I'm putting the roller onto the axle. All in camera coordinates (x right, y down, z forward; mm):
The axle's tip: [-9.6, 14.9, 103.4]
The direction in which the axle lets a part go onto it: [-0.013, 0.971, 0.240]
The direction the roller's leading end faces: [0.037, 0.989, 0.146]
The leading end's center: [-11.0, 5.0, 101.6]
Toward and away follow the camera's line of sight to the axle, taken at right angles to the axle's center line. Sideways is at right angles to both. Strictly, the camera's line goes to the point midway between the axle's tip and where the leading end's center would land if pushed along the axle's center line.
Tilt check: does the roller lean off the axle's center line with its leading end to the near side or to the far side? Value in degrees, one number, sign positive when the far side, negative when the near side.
-6

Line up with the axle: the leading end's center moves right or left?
Right

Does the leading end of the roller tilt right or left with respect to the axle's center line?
Right

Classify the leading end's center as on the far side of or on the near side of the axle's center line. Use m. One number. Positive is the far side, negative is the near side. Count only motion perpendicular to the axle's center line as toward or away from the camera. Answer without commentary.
+0.001
